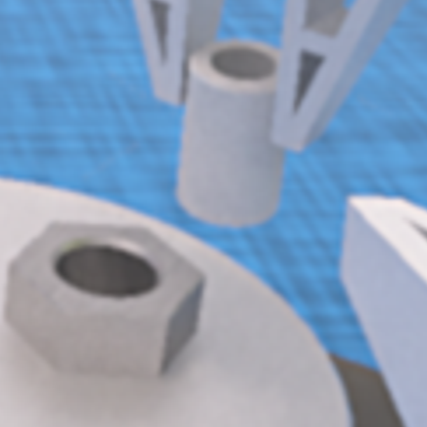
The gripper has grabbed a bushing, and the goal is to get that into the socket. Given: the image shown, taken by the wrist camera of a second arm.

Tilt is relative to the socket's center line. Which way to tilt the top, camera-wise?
Away from the camera.
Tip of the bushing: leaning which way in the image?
Right
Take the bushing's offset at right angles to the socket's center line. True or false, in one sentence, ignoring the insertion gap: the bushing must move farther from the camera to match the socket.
True, it must move farther from the camera.
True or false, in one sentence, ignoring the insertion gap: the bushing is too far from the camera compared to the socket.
False, it is not too far from the camera.
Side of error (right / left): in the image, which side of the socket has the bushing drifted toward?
Right
